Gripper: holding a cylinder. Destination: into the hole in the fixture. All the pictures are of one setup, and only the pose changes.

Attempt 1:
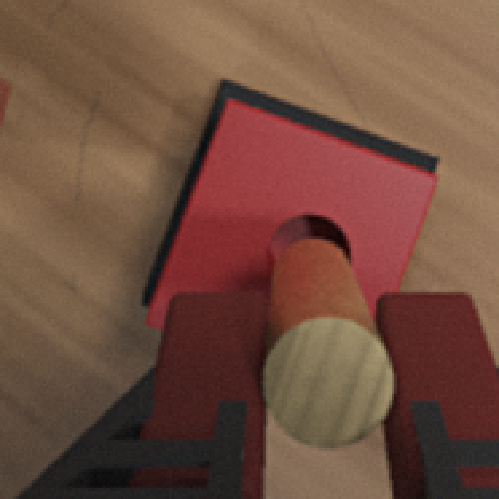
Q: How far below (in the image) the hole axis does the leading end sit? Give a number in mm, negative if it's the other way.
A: 0.0
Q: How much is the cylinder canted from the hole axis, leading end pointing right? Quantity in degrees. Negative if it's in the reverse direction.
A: 0
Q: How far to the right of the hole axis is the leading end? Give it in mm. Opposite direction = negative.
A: 0.0
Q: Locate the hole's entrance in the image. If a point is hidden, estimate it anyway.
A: (309, 256)
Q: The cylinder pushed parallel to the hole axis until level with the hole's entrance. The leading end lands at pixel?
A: (309, 256)

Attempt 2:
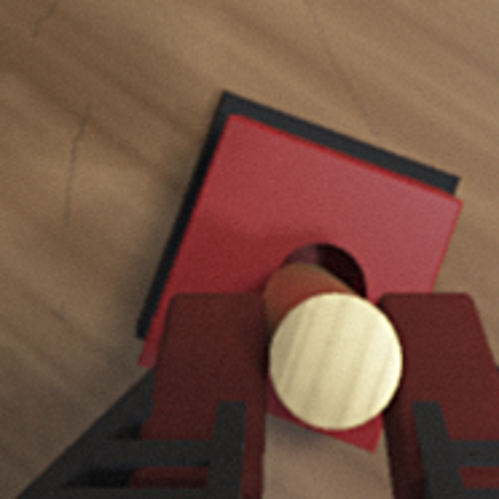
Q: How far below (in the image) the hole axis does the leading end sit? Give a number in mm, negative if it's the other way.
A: 0.6
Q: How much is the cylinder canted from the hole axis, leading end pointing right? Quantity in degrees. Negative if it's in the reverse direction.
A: -2
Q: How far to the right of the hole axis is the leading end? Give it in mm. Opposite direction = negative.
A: -2.1
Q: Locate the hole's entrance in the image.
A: (320, 290)
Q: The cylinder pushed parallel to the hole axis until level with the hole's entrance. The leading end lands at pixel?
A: (301, 295)

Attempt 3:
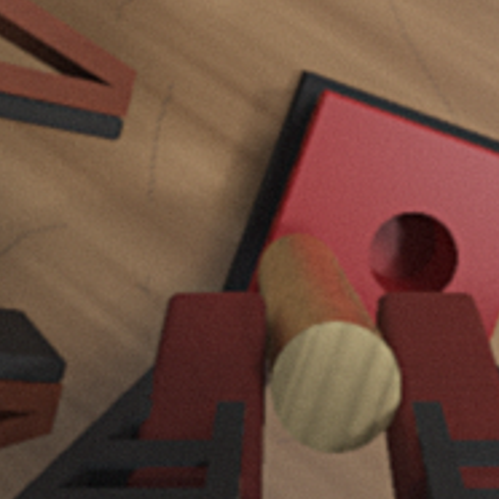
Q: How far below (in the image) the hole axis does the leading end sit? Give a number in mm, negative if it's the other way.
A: 0.3
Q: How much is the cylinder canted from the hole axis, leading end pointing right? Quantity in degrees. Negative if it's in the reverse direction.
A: -3
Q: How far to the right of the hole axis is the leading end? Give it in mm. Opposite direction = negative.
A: -13.5
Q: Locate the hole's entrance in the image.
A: (413, 256)
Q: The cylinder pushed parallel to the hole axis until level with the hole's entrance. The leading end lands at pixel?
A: (297, 259)

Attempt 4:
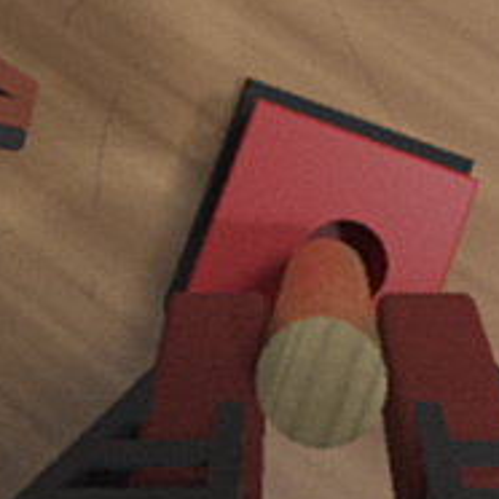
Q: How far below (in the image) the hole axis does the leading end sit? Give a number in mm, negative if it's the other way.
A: 0.0
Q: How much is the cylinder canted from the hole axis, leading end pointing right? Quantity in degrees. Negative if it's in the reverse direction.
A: 3
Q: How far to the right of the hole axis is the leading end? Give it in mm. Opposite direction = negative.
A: -2.6
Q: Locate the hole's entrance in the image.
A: (343, 264)
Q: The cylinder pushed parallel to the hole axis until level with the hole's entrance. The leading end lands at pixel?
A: (322, 263)

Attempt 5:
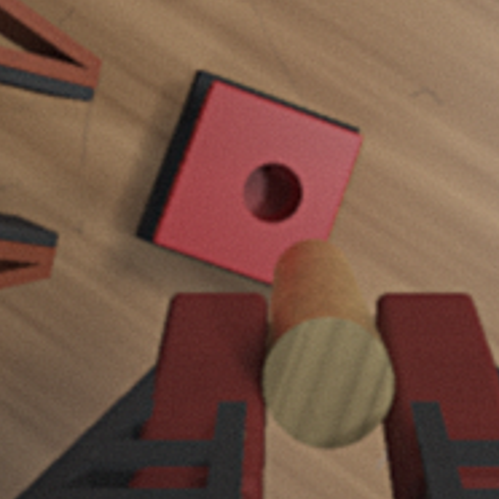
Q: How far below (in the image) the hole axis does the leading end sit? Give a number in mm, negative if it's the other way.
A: 5.2
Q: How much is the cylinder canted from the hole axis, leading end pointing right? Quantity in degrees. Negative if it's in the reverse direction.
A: 7
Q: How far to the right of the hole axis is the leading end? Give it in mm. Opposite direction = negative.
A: -2.7
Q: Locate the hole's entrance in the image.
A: (273, 193)
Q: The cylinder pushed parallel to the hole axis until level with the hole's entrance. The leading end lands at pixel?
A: (257, 223)

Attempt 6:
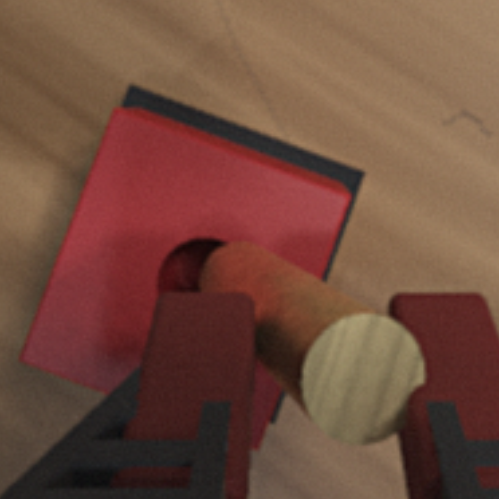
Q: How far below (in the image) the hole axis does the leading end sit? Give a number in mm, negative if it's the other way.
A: -1.0
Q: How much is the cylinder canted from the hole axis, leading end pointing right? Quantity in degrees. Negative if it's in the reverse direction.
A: -14
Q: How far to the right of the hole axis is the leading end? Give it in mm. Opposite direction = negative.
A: 4.1
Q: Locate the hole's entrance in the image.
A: (204, 285)
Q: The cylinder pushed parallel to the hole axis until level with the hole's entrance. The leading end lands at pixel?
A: (241, 276)

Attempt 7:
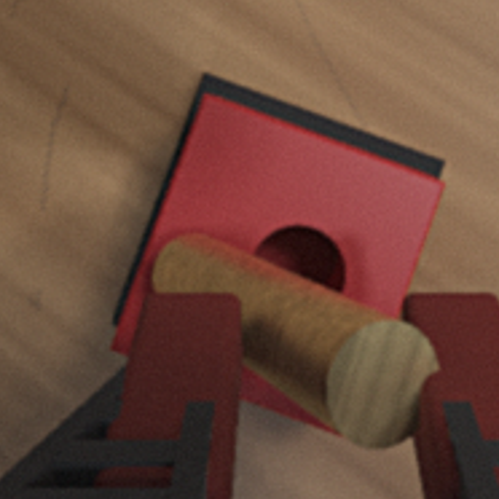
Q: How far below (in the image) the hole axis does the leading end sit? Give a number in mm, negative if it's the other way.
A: -0.5
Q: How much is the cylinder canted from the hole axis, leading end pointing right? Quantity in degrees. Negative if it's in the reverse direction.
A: -24
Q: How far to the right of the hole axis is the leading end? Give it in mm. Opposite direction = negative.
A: -11.0
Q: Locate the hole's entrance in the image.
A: (297, 273)
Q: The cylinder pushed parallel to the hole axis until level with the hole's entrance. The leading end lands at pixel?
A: (195, 269)
